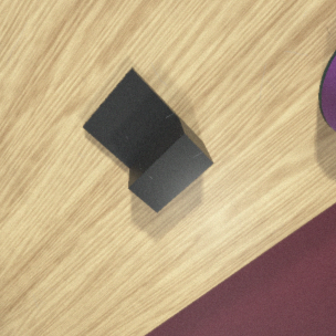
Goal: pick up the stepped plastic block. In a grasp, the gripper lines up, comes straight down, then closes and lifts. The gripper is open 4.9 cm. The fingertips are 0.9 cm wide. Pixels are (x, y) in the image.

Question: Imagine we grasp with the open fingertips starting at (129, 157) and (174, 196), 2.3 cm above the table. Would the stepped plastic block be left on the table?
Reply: No
